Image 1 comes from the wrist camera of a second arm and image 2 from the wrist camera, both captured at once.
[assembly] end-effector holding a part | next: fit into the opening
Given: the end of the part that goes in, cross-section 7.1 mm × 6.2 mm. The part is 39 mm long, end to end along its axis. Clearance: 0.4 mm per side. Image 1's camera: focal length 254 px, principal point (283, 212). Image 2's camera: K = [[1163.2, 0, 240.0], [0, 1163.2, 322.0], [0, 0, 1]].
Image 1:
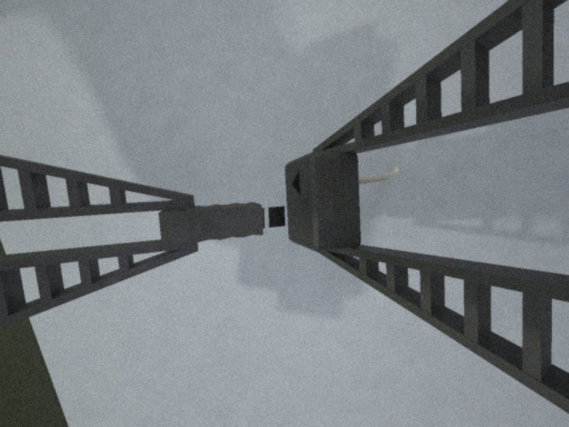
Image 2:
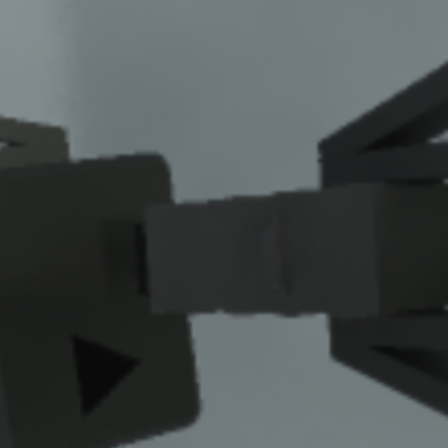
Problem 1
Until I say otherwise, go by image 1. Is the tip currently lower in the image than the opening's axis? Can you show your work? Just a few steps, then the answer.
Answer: Tip at (283, 215), opening at (297, 183)
Gap along the axis ≈ 3.4 mm
Pushed straight in, it lands at (292, 214)
Its miss has a component of 30.9 px toward the bottom of the picture
Scale that way ≈ 2.88 px/mm
Offset = 30.9 / 2.88 = 10.7 mm
Answer: Yes
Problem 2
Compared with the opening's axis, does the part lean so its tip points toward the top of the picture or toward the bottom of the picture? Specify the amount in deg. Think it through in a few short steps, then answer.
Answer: Tip at (283, 215)
30 mm back along its center line: (194, 223)
If it were straight, that would be at (194, 222)
The difference has a component of 0.8 px toward the bottom of the picture
At about 3.14 px/mm, that's 0.8 / 3.14 = 0.3 mm
Its back end leans asin(0.3 / 30) = 1° that way, so its tip points toward the top of the picture
Answer: Up, 1 degree
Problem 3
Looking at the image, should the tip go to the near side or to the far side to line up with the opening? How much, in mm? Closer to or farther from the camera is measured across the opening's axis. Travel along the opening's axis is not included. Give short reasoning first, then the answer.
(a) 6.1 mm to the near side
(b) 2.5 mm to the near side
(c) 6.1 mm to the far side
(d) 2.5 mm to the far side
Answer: Image 1: tip at (283, 215), opening at (297, 183)
Image 2: tip at (152, 258), opening at (99, 371)
Let g be the gap along the axis, d the offset away from image 1's camera, and s the offset downward in image 1
s ≈ 10.7 mm
In image 1 it looks 5.2 mm out along the axis: 0.93 g + 0.38 d - 0.03 s = 5.2
In image 2 it looks 3.7 mm out along the axis: 0.5 g + 0.82 d - 0.28 s = 3.7
Solving: g = 3.5 mm, d = 6.1 mm
Answer: a
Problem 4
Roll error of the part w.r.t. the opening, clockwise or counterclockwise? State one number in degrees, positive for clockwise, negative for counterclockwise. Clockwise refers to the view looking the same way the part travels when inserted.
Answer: 5
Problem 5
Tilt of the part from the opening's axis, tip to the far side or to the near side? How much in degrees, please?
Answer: 0 degrees
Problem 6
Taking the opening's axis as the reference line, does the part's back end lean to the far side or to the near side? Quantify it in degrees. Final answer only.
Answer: 0 degrees
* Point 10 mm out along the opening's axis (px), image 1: (268, 184)
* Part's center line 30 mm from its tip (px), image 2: (350, 249)
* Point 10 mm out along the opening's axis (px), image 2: (151, 378)
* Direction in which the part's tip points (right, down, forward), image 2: [-0.60, -0.02, 0.80]
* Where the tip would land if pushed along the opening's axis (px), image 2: (135, 258)
